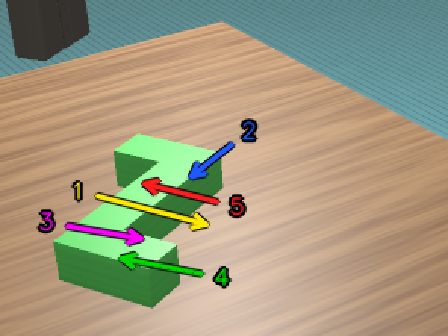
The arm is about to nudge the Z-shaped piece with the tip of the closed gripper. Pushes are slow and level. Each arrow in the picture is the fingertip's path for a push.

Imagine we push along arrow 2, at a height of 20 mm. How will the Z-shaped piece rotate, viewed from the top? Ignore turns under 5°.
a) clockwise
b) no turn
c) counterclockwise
b
